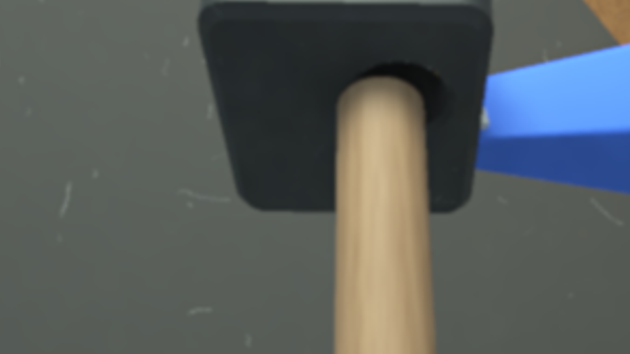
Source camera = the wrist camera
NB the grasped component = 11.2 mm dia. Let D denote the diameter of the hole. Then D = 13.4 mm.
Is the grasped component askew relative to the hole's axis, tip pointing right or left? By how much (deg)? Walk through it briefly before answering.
Tip at [380, 108]
30 mm back along its center line: [384, 307]
If it were straight, that would be at [375, 308]
The difference has a component of 9.2 px right
At about 8.88 px/mm, that's 9.2 / 8.88 = 1.0 mm
Its back end leans asin(1.0 / 30) = 2° that way, so its tip points left
Answer: left, 2 deg

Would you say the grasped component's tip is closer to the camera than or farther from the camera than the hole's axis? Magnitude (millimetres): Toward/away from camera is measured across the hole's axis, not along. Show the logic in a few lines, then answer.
Tip at [380, 108], hole at [398, 103]
Gap along the axis ≈ 3.4 mm
Pushed straight in, it lands at [381, 89]
Its miss has a component of 13.8 px closer to the camera
Scale that way ≈ 5.2 px/mm
Offset = 13.8 / 5.2 = 2.7 mm
Answer: closer, 2.7 mm

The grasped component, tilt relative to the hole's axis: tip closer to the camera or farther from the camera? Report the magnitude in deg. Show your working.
If it were straight, the grasped component would be seen about 48° from end-on
It's seen about 47° from end-on
Its back end leans 48 - 47 = 1° closer to the camera, so its tip points farther from the camera
Answer: farther, 1 deg

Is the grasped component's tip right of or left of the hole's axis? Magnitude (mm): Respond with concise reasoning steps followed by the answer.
Tip at [380, 108], hole at [398, 103]
Gap along the axis ≈ 3.4 mm
Pushed straight in, it lands at [381, 89]
Its miss has a component of 17.9 px left
Scale that way ≈ 7.46 px/mm
Offset = 17.9 / 7.46 = 2.4 mm
Answer: left, 2.4 mm

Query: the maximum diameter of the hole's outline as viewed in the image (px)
99 px

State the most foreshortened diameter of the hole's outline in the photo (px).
68 px

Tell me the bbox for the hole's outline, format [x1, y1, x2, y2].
[349, 67, 448, 135]

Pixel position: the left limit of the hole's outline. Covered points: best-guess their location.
[349, 102]

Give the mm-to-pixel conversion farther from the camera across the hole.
5.1

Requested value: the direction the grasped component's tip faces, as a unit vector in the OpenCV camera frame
[-0.02, -0.85, 0.53]

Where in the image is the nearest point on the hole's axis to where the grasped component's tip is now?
[398, 122]
